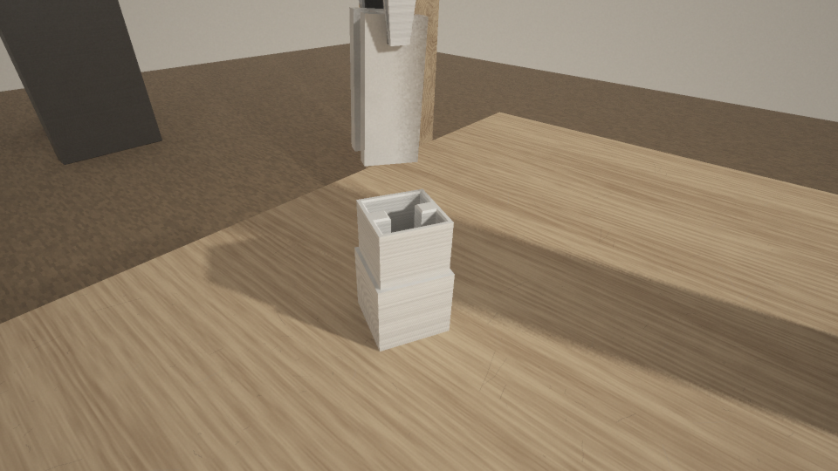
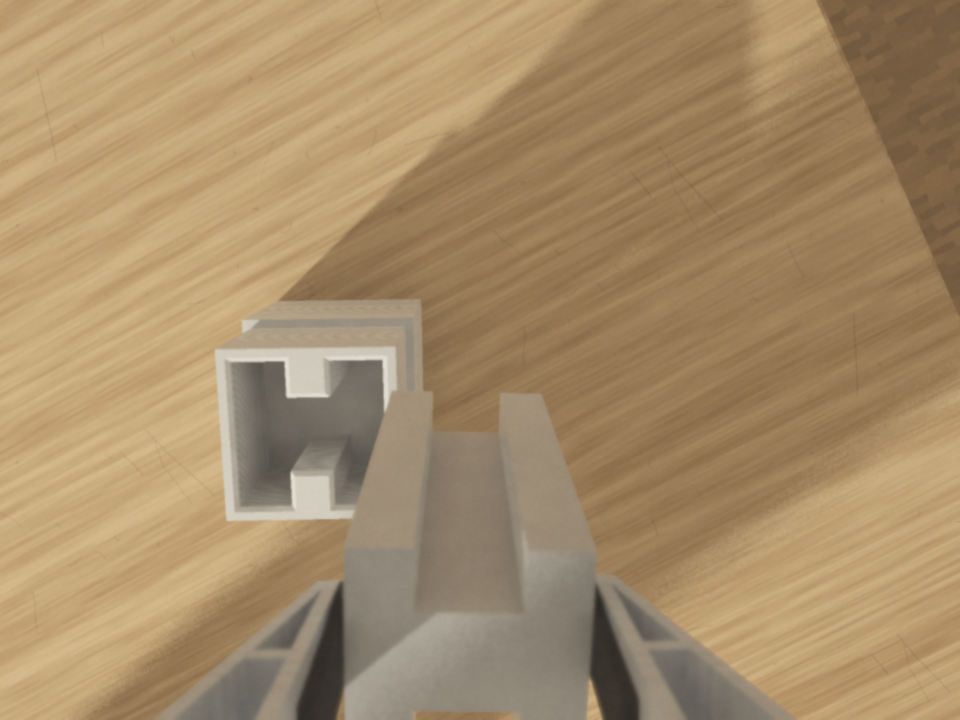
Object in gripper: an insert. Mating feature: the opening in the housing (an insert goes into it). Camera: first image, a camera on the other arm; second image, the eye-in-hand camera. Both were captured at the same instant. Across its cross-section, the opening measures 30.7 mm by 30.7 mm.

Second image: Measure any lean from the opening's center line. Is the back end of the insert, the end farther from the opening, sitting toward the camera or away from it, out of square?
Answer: Away from it
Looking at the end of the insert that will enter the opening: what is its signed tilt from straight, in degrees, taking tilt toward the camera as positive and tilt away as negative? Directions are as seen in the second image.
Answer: 2°
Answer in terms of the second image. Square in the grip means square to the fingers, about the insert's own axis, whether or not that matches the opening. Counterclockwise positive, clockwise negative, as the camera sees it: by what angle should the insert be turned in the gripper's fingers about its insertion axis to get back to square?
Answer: 2°
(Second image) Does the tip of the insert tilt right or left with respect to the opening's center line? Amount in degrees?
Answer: Left, 1°
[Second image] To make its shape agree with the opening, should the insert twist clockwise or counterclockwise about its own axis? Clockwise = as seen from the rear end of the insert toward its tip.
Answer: Counterclockwise
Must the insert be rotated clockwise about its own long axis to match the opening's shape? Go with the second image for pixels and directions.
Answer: No
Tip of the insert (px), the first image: (383,153)
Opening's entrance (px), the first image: (403,210)
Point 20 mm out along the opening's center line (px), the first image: (403,172)
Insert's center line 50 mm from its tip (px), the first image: (386,49)
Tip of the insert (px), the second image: (464,463)
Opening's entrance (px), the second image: (309,435)
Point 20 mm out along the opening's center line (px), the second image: (290,465)
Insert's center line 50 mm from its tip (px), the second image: (466,596)
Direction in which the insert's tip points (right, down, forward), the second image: [-0.02, -0.22, 0.97]
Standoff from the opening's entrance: 17 mm
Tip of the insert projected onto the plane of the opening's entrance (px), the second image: (464,438)
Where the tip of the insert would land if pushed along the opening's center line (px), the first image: (384,182)
